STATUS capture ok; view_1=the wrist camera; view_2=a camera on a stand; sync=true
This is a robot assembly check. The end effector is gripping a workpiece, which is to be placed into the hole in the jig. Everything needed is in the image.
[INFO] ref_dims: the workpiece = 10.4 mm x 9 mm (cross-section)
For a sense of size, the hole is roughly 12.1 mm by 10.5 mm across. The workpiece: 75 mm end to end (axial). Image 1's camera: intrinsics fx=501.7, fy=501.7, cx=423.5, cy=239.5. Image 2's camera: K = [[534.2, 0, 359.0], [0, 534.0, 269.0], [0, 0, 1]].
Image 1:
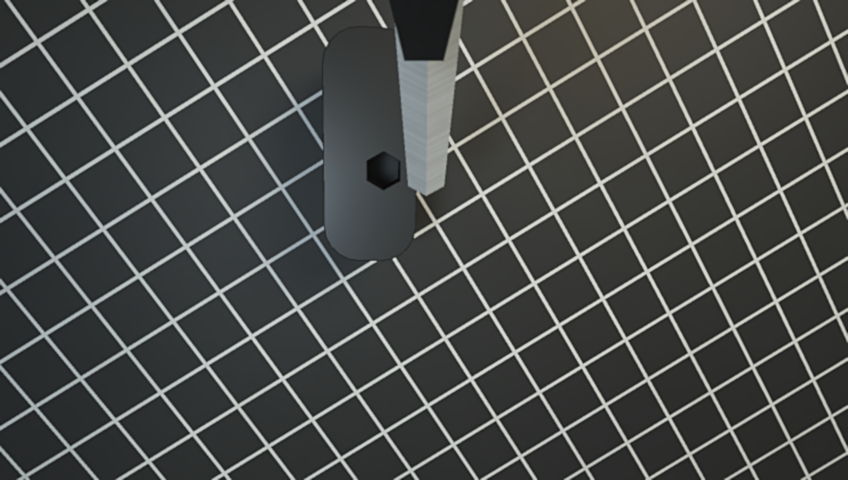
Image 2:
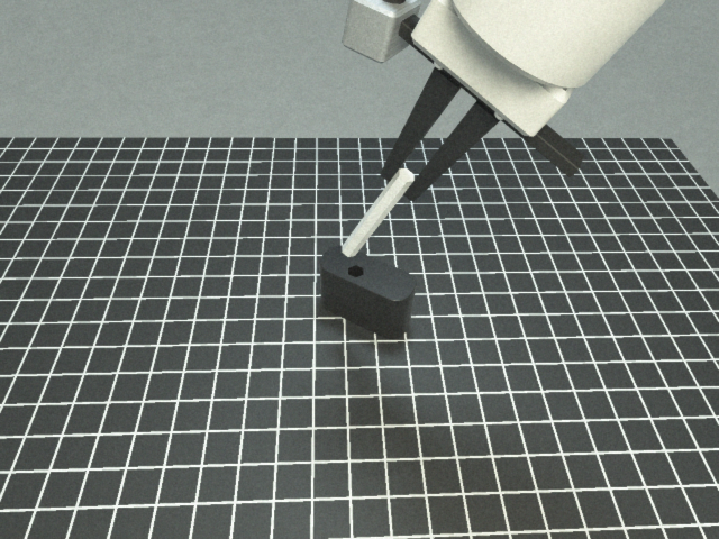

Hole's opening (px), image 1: (383,170)
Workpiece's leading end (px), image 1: (426,176)
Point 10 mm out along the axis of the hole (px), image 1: (383,171)
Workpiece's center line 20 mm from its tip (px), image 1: (426,140)
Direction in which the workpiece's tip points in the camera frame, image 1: [0.00, 0.26, 0.97]
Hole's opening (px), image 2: (356,271)
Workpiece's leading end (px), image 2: (348,250)
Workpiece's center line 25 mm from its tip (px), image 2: (365,228)
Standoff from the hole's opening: 28.7 mm
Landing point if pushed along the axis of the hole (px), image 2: (347,280)
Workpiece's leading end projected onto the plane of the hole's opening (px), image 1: (417,172)
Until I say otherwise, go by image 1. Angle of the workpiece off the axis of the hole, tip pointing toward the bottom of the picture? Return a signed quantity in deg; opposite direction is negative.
25
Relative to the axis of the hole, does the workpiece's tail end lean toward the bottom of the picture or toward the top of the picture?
Up
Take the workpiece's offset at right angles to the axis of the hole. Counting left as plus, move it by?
10.6 mm
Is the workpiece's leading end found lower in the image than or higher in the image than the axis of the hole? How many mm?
0.6 mm lower
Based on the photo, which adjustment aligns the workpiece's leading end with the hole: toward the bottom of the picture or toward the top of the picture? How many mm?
0.6 mm up
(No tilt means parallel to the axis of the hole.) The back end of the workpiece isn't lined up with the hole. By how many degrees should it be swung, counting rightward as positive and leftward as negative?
+4°
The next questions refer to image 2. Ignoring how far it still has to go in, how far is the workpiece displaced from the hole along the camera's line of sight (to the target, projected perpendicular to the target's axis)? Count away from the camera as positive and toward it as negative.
-9.1 mm
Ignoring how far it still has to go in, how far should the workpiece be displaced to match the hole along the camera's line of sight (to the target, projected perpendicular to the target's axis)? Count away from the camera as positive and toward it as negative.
+9.1 mm
